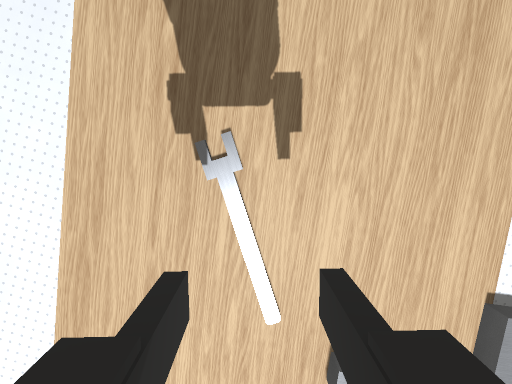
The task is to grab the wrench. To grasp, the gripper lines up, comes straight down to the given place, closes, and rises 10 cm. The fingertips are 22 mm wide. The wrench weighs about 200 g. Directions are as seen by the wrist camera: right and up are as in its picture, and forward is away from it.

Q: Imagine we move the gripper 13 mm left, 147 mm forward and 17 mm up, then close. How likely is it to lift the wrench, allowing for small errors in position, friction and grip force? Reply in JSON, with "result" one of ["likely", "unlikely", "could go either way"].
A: {"result": "likely"}

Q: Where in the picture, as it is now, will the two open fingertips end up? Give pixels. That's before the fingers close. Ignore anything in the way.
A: (208, 223) and (272, 222)

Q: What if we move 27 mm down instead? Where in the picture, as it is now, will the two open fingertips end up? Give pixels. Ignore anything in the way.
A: (188, 357) and (319, 354)

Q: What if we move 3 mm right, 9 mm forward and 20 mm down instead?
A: (200, 333) and (323, 330)

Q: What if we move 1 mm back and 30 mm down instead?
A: (188, 364) and (319, 362)

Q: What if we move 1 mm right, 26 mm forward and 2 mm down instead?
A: (201, 282) and (311, 280)

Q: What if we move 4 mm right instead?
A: (199, 295) and (329, 292)

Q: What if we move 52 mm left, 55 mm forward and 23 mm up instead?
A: (122, 228) and (216, 227)

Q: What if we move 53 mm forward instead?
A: (207, 266) and (301, 265)
